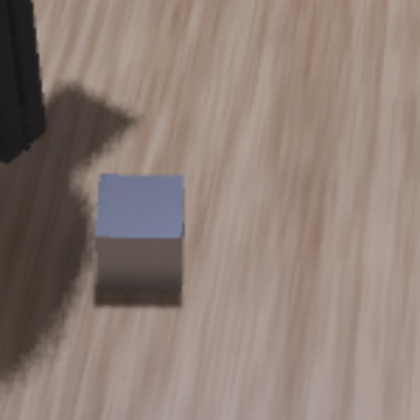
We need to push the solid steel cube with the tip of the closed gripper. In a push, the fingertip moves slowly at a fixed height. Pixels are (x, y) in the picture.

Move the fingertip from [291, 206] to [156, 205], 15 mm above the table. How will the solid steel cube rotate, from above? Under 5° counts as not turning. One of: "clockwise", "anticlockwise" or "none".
anticlockwise

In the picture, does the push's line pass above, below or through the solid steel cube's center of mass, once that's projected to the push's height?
Above it

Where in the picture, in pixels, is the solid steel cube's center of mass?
[141, 233]

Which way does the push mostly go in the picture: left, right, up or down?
left
